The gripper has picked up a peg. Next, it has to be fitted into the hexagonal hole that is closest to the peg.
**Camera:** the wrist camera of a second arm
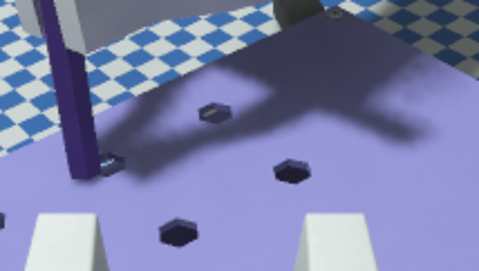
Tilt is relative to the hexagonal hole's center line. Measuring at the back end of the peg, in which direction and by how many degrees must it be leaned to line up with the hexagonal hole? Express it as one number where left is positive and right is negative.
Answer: +3°
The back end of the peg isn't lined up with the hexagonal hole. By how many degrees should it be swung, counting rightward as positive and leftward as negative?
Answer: -3°
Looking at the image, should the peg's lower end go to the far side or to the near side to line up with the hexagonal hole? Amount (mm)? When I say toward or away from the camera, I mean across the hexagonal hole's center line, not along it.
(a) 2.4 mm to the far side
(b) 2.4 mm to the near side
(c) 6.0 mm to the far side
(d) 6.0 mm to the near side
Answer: a
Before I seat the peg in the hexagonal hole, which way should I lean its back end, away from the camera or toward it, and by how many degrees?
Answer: Toward the camera, by 6 degrees.
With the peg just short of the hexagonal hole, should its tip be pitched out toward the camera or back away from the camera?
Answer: Back away from the camera
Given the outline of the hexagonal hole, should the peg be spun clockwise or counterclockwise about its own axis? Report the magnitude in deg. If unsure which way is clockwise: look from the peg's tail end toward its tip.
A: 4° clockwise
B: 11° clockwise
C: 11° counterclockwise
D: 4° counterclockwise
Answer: B
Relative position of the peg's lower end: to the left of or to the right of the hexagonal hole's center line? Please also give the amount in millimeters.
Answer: Left, 5.6 mm
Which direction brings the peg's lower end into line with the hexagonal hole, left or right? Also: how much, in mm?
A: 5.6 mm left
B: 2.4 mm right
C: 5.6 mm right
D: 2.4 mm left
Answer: C
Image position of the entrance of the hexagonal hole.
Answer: (107, 164)
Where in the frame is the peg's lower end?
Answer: (85, 170)
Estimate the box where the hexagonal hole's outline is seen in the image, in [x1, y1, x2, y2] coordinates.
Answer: [90, 152, 124, 176]
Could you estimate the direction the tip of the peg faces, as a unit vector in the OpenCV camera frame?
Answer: [0.04, 0.76, 0.65]
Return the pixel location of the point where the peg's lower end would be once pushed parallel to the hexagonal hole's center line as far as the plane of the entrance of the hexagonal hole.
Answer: (86, 174)
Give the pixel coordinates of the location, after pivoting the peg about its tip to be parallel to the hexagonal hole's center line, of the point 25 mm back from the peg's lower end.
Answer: (63, 80)
